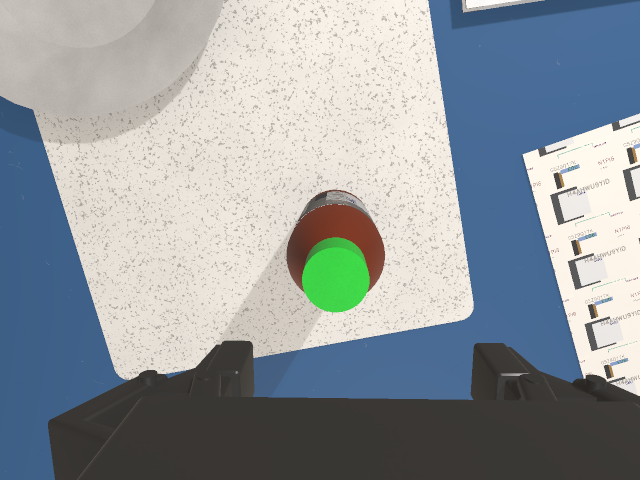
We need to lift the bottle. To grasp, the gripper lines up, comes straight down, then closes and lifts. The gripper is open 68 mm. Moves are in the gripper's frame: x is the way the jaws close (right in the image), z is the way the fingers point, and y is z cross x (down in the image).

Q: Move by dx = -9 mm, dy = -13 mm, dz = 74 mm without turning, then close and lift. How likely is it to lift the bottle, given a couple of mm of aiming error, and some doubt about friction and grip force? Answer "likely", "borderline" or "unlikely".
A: likely

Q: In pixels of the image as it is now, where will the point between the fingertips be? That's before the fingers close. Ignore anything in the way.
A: (333, 268)

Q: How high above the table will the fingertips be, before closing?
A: 119 mm
